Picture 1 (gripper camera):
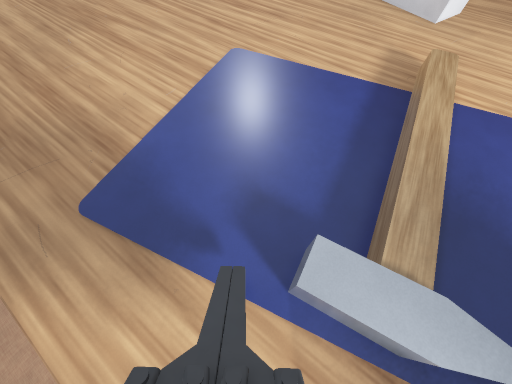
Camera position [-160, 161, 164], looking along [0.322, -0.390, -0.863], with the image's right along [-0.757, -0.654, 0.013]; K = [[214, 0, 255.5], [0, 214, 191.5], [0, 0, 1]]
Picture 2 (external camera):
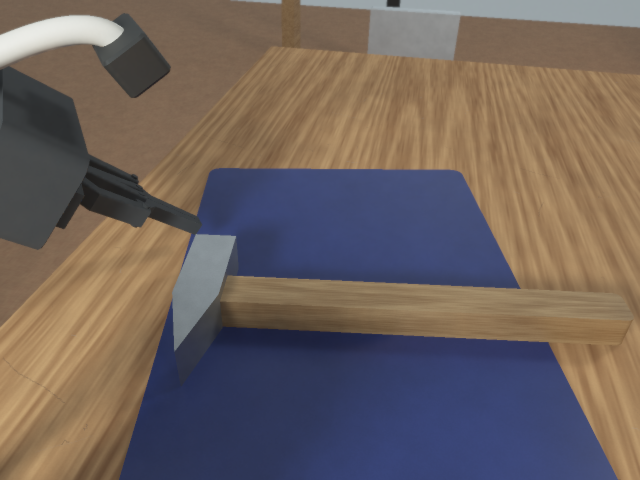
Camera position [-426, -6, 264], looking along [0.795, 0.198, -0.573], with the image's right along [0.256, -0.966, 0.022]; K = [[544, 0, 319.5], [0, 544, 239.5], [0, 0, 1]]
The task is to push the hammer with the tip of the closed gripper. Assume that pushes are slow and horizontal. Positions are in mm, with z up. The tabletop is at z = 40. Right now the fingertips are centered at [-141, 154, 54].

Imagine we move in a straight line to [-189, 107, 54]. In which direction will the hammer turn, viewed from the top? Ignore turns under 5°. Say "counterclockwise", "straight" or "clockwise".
straight

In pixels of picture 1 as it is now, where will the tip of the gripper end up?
[366, 265]

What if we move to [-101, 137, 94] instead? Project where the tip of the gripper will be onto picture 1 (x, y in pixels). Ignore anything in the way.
[184, 157]

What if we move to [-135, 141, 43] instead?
[242, 251]
